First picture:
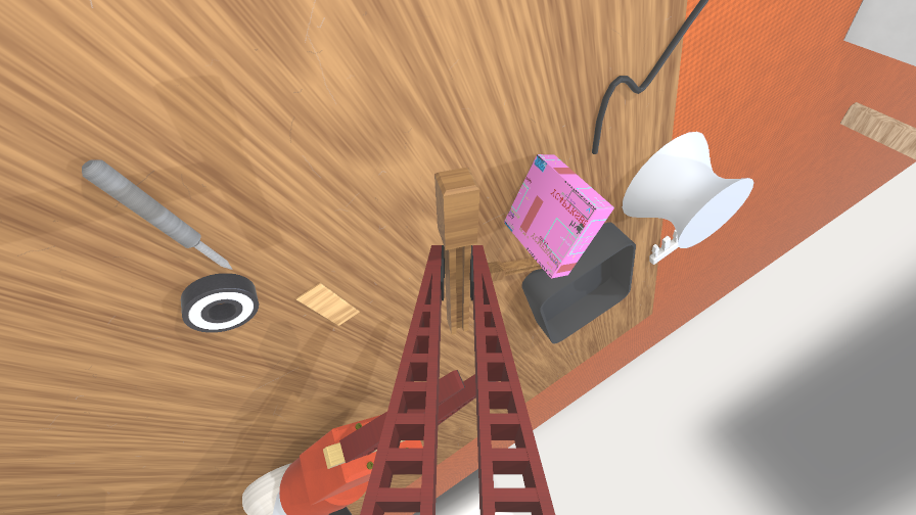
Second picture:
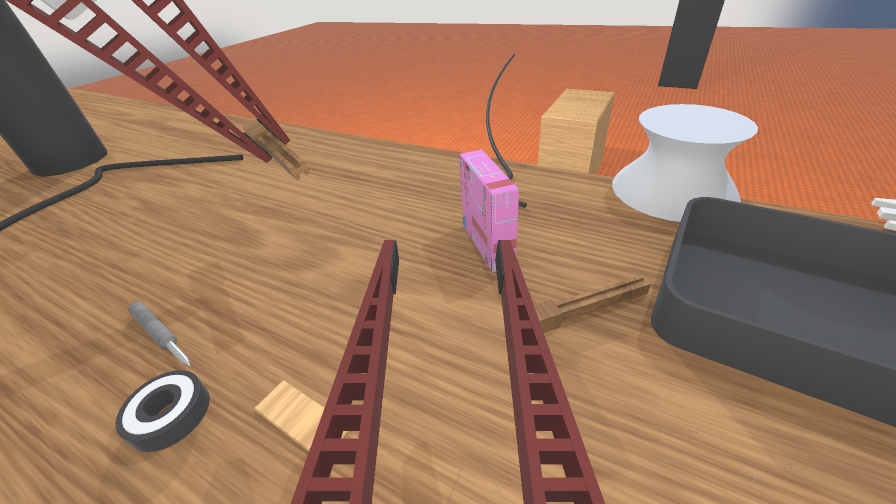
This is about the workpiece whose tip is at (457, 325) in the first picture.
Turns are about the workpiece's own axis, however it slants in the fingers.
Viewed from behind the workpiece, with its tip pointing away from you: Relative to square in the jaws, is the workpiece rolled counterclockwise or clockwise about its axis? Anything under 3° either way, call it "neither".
counterclockwise
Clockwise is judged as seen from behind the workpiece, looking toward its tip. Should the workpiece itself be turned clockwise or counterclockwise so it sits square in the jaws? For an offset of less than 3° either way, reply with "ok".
clockwise
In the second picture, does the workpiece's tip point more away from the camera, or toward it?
toward
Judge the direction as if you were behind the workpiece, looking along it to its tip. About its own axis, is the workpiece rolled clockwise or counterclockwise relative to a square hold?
counterclockwise
